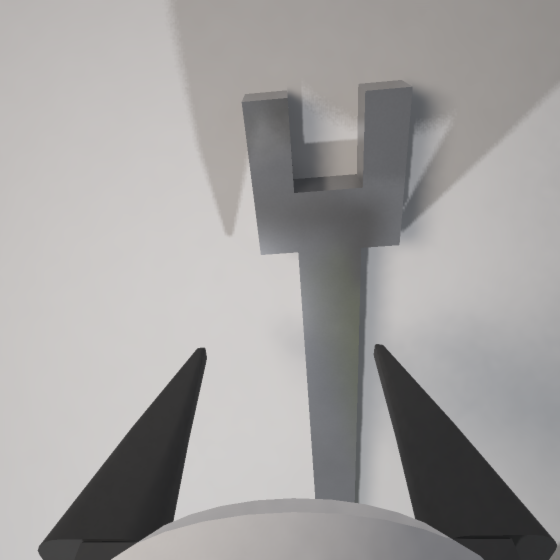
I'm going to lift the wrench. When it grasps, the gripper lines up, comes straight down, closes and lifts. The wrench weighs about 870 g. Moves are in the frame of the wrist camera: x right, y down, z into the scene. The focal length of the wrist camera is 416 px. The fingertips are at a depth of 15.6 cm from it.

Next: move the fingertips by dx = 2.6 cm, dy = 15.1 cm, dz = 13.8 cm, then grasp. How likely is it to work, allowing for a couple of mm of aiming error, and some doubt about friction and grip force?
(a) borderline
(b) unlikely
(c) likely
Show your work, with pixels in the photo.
Open fingertips: (276, 532) and (366, 531)
Their height above the table: 0.4 cm
Way in: clear.
The fingers overlap it by 1.0 cm from their tips.
They meet a corner or a slope.
That's too steep for friction to hold.
Answer: b

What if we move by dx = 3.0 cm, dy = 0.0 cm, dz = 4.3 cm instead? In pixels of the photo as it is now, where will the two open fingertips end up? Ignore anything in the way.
(284, 337) and (416, 334)

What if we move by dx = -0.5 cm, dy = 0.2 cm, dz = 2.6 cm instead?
(205, 346) and (349, 344)

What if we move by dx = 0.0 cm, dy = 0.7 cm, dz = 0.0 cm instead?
(206, 371) and (374, 368)

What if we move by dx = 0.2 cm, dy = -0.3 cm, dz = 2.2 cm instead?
(219, 337) and (367, 334)

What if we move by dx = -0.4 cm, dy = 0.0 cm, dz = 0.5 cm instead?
(198, 350) and (361, 347)

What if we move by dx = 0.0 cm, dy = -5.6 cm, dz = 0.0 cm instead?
(206, 203) and (374, 198)
